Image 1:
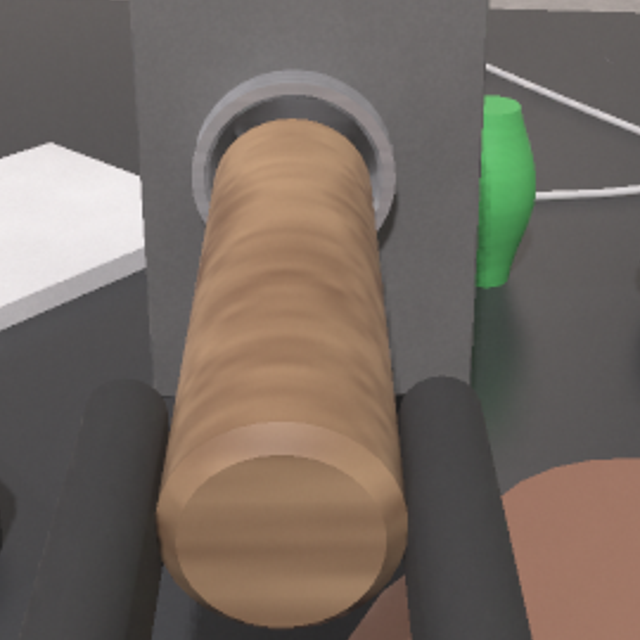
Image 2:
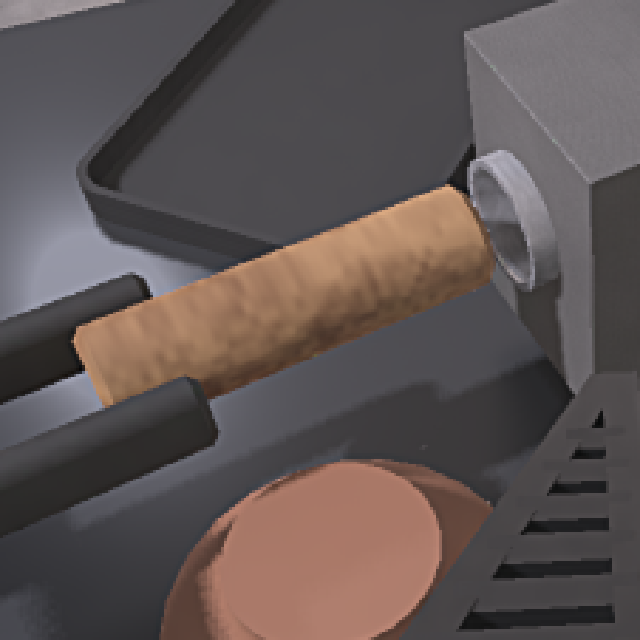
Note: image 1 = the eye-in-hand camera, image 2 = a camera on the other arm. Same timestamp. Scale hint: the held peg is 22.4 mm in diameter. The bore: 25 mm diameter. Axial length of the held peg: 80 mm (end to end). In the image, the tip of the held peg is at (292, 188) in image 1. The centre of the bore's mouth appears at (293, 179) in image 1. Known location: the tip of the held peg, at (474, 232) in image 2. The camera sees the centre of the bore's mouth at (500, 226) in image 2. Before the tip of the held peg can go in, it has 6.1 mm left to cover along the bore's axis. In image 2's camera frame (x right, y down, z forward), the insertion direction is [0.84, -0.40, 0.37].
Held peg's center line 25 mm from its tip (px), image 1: (290, 265)
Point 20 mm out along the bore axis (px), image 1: (291, 236)
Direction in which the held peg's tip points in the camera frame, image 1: [-0.02, -0.40, 0.92]
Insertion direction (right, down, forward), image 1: [-0.02, -0.40, 0.92]
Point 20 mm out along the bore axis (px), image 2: (415, 260)
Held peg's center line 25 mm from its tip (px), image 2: (364, 276)
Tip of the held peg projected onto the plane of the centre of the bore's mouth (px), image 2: (500, 221)
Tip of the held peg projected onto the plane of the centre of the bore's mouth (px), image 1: (293, 172)
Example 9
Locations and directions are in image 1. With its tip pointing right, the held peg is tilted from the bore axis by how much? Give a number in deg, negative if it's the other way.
0.0
